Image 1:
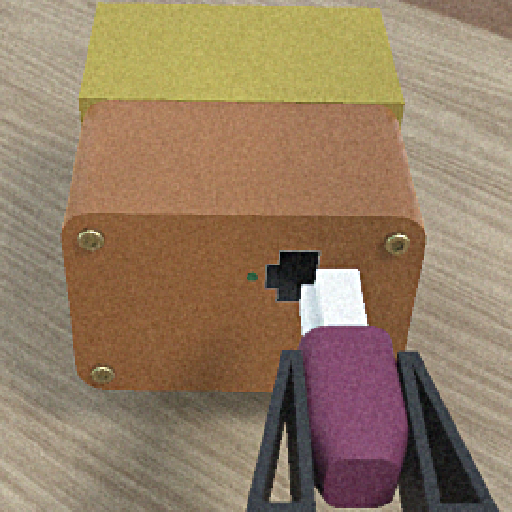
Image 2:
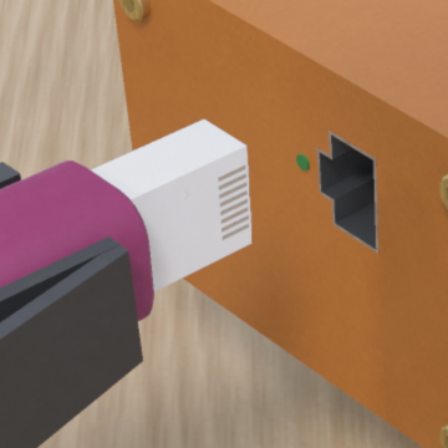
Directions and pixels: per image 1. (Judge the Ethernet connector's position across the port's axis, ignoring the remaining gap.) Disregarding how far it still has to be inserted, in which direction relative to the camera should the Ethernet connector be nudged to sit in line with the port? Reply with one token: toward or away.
away

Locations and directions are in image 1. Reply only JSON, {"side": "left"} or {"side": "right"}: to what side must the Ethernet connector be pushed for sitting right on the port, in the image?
{"side": "left"}

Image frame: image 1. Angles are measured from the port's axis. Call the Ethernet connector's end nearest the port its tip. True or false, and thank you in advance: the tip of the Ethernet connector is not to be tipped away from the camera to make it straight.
True

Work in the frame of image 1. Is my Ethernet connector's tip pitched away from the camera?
Yes.

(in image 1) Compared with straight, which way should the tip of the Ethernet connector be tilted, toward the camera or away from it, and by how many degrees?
Toward the camera, 2°
